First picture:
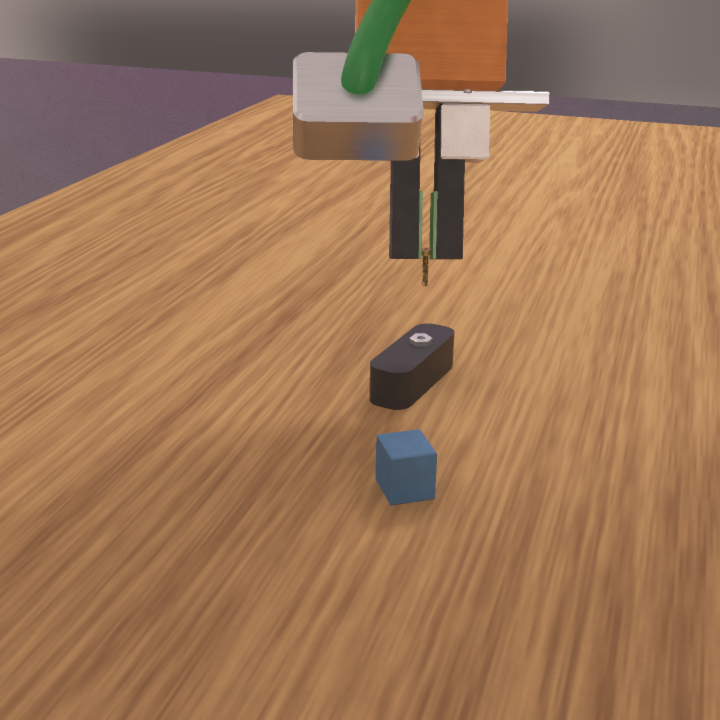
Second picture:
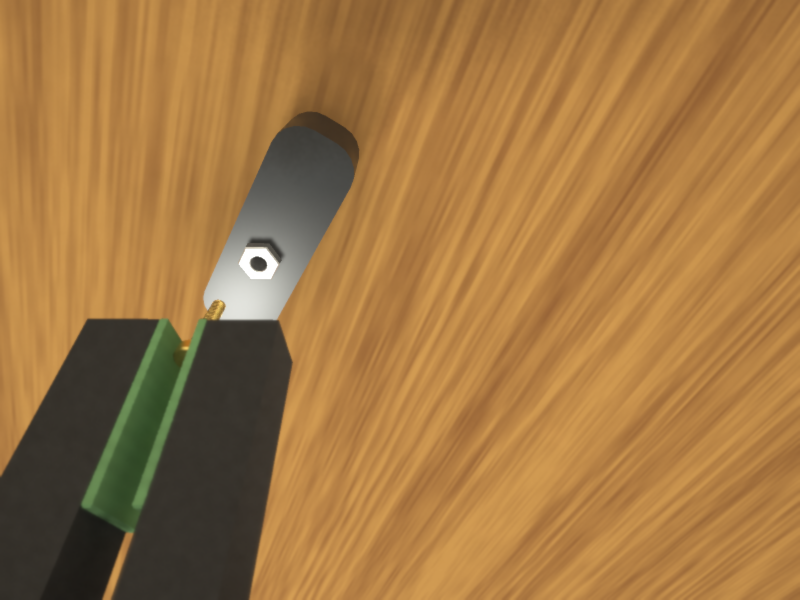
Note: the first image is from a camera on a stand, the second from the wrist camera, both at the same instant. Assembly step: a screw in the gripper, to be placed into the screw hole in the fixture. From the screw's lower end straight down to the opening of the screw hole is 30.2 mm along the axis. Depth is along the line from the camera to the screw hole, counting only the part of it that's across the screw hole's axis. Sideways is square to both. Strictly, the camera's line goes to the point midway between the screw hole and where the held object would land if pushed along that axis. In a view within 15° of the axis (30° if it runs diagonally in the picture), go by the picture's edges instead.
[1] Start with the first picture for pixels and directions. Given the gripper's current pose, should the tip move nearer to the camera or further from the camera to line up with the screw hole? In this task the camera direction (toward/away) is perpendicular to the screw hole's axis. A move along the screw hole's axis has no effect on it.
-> further

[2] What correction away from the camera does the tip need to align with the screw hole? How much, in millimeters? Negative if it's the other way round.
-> 5.5

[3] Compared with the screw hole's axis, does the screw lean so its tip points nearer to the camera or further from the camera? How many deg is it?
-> 0°

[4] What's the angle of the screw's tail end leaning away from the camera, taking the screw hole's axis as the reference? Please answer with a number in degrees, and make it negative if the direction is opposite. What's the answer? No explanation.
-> 0
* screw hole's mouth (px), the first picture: (421, 337)
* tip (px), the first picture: (425, 285)
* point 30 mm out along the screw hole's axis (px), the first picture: (423, 282)
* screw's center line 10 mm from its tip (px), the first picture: (425, 266)
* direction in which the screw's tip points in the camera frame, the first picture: [0.01, 0.91, 0.41]
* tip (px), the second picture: (219, 305)
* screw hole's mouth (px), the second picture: (258, 264)
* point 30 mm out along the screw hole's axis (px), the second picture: (224, 325)
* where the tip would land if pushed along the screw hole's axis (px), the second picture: (254, 246)
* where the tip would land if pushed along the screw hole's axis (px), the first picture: (422, 341)
